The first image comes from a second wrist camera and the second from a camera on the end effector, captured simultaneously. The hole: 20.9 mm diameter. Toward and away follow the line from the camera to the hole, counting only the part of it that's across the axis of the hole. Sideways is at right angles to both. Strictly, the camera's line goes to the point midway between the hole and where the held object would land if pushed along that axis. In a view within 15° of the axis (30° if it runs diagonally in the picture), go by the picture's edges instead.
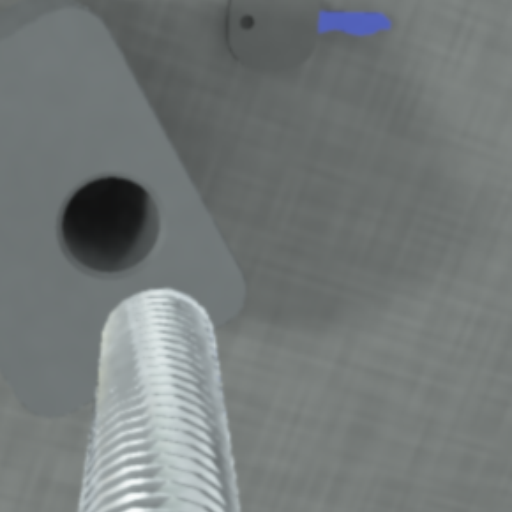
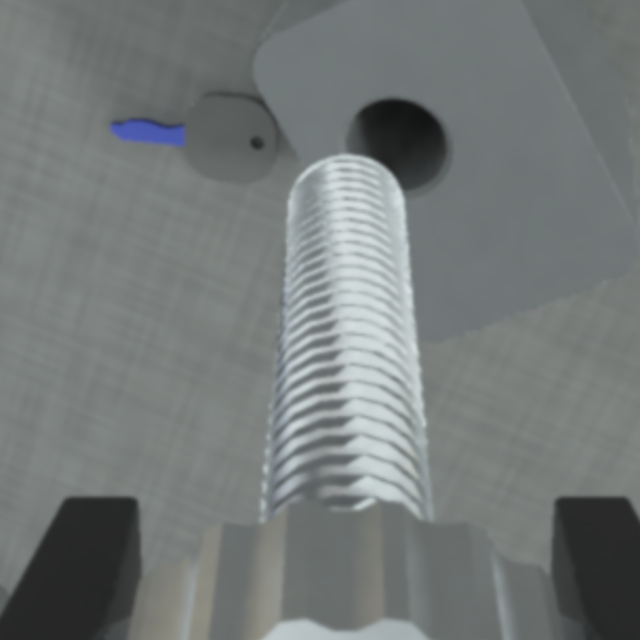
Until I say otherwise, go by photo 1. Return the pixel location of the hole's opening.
(112, 226)

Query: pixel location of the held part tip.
(158, 339)

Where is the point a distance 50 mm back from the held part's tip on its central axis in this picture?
(158, 477)

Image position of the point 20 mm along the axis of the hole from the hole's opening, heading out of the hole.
(124, 252)

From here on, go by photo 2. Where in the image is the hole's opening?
(395, 148)

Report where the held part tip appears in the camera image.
(346, 203)

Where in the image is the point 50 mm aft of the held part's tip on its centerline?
(346, 379)

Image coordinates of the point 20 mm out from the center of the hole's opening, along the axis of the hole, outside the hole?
(382, 193)

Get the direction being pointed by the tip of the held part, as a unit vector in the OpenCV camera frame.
[0.00, -0.37, 0.93]

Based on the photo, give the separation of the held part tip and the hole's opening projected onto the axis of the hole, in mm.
42.7 mm

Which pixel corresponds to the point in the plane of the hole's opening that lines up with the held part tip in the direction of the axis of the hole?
(380, 103)

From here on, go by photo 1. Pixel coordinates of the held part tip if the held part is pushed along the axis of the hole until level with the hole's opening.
(127, 269)

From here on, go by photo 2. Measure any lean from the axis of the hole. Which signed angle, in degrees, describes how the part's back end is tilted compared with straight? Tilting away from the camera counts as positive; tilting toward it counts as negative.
-2.7°

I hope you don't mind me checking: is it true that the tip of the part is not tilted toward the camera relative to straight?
Yes

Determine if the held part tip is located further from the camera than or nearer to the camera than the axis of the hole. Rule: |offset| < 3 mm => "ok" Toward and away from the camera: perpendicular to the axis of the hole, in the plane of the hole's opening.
Nearer

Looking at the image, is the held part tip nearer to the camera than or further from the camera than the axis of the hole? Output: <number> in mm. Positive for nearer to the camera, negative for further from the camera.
8.5

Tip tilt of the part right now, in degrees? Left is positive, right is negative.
+8.7°

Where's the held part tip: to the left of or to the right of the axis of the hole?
Left

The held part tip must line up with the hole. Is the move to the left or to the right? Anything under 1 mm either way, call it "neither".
Right
